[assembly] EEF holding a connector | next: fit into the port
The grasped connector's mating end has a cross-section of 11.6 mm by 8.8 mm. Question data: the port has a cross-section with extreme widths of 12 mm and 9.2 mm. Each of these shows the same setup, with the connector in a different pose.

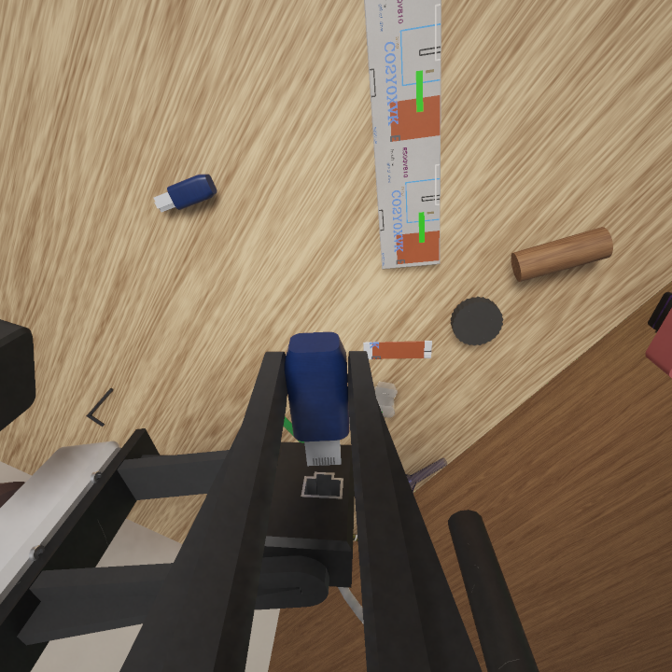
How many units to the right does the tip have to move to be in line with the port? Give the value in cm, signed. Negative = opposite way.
-0.07

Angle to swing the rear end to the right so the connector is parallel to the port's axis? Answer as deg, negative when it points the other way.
3

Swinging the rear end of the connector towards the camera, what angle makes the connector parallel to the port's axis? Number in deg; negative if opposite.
-3

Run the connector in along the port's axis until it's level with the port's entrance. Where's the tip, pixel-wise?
(324, 473)

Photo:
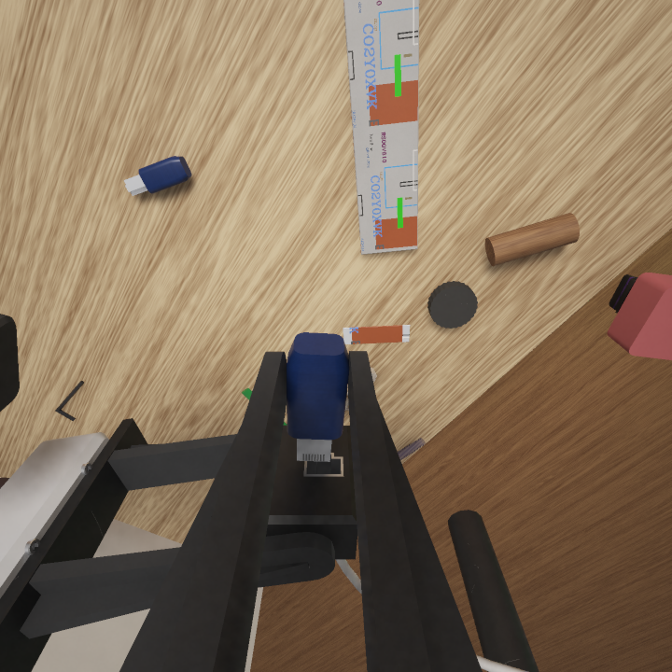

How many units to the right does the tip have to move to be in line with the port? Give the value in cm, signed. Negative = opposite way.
0.36

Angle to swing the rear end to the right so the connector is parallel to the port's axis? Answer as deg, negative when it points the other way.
-2

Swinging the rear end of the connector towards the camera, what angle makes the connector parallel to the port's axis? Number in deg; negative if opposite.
-4

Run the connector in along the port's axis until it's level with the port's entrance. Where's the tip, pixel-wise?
(313, 461)

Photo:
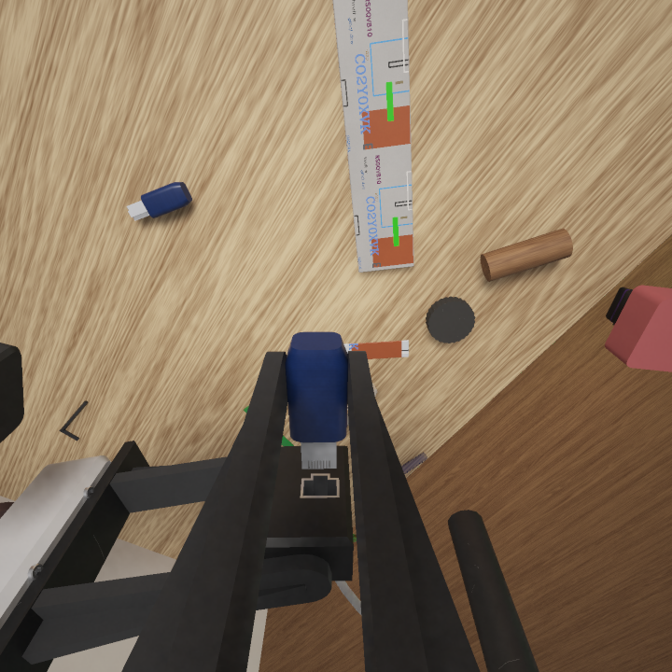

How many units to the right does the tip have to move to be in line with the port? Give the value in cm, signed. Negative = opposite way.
0.00

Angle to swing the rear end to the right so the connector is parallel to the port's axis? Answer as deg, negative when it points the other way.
0

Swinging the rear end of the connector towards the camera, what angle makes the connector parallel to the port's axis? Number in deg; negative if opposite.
0

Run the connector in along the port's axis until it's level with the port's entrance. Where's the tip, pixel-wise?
(320, 487)

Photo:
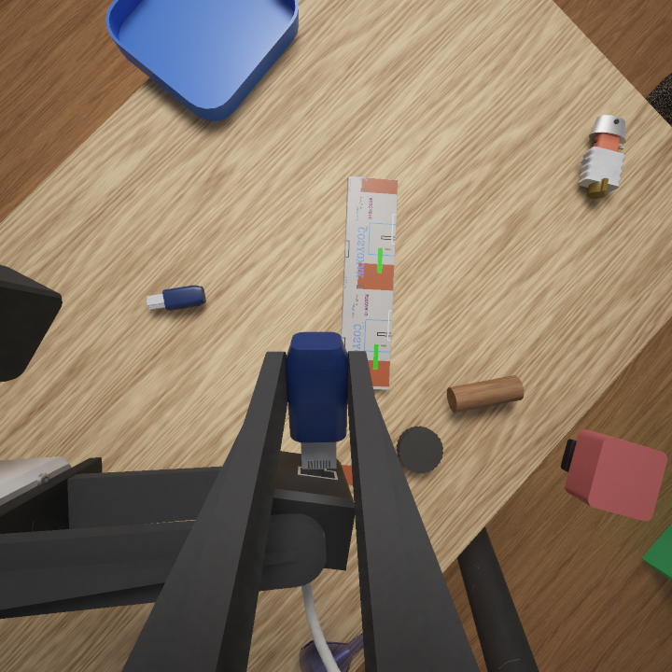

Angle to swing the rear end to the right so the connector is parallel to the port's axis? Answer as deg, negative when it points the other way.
8

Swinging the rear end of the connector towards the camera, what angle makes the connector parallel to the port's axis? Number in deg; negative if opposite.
-30

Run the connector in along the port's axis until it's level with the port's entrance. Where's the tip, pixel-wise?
(317, 474)

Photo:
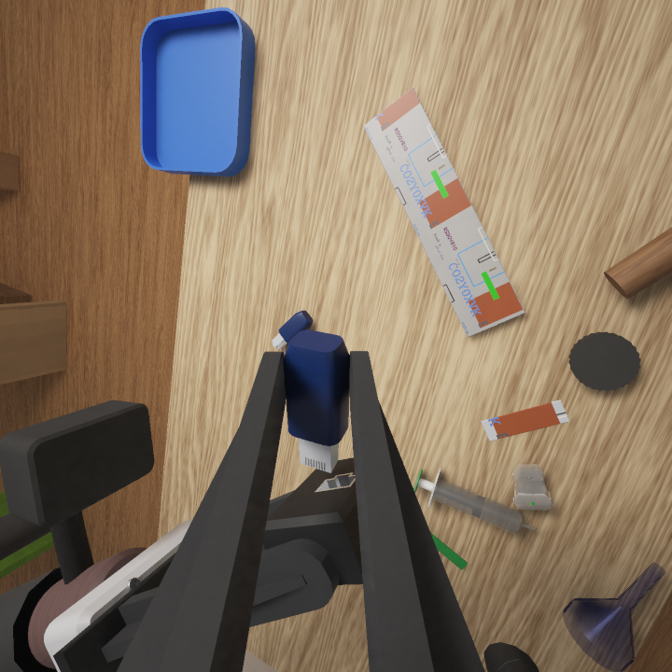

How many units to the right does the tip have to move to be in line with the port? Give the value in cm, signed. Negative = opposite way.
0.34

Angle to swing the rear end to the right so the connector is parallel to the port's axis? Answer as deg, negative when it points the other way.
-13

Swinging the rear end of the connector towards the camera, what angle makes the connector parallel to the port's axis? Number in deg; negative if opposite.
-30

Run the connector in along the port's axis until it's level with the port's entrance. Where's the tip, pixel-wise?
(327, 483)

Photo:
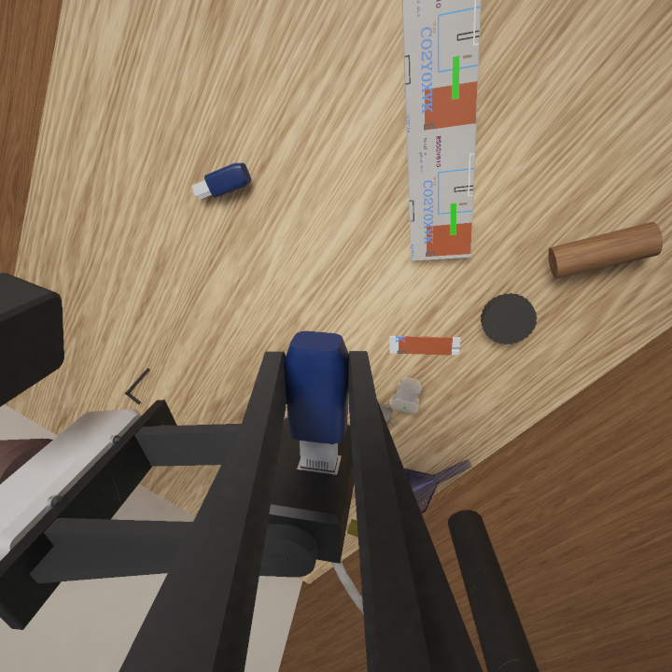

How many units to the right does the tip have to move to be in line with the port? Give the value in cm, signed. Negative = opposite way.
0.00

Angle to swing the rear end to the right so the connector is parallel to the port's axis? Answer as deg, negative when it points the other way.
0

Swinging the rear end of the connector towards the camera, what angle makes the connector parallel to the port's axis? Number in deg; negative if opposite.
0

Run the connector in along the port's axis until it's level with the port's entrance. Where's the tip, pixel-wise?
(319, 462)

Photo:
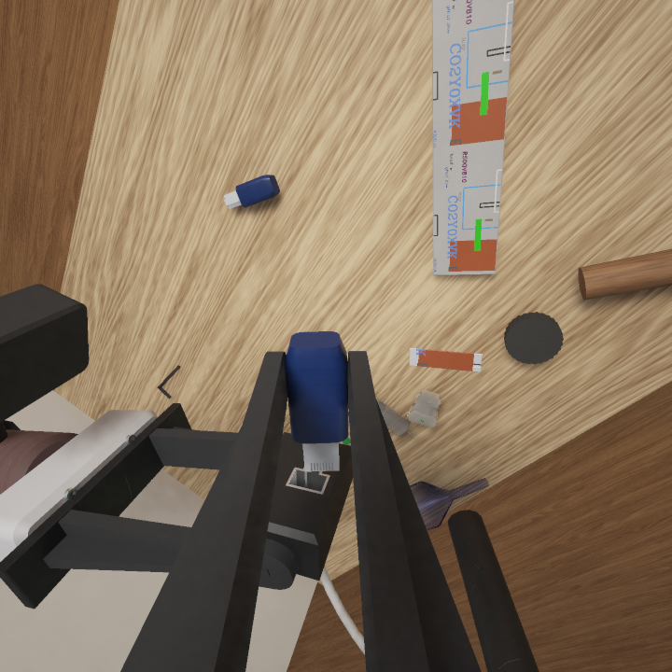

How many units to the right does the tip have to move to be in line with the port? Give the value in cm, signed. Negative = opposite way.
-0.52

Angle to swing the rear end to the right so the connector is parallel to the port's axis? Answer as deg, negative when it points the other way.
2

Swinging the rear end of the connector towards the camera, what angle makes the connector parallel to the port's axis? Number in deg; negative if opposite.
2

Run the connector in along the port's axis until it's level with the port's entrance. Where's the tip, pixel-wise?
(322, 484)

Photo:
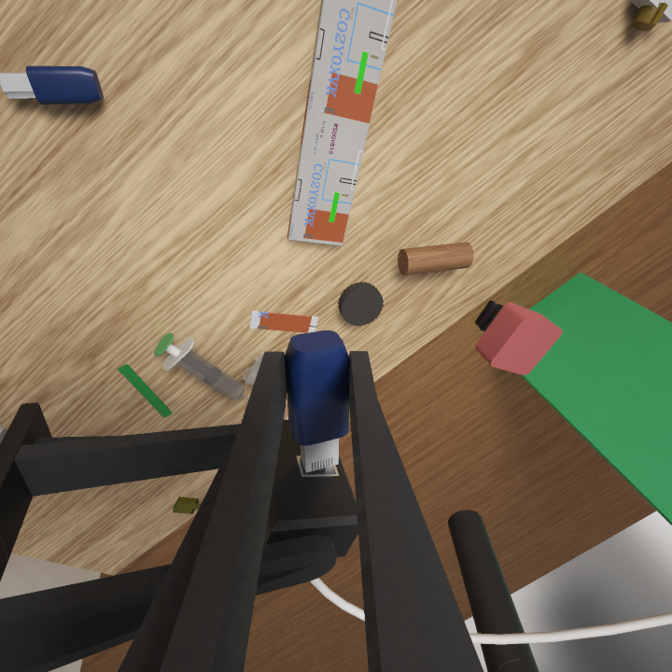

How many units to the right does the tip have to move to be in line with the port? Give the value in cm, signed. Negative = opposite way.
0.00

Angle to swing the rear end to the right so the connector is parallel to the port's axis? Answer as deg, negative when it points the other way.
18

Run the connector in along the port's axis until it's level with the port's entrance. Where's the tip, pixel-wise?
(317, 466)
